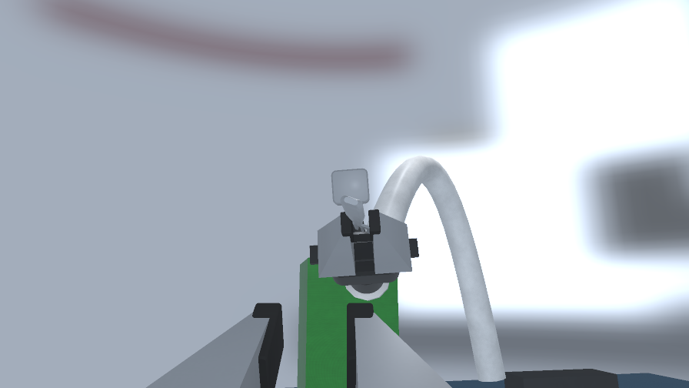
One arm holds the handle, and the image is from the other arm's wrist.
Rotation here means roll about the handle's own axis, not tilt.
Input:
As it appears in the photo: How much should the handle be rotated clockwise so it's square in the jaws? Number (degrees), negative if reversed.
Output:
-22
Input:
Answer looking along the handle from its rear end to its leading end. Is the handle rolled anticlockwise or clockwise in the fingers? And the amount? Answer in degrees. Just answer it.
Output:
anticlockwise, 22°
